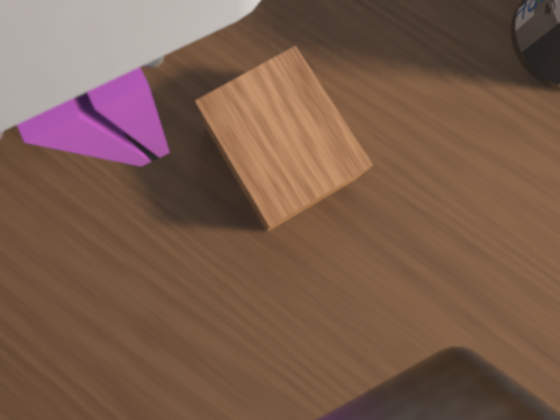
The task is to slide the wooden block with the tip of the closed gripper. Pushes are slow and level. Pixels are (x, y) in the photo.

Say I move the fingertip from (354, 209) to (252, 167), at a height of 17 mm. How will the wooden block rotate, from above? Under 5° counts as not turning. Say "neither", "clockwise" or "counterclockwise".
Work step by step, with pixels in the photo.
In the photo, it goes mostly left.
The center of mass is at (280, 143).
The push's line passes below the center of mass.
Pushing left, below the center of mass, turns it clockwise.
Answer: clockwise
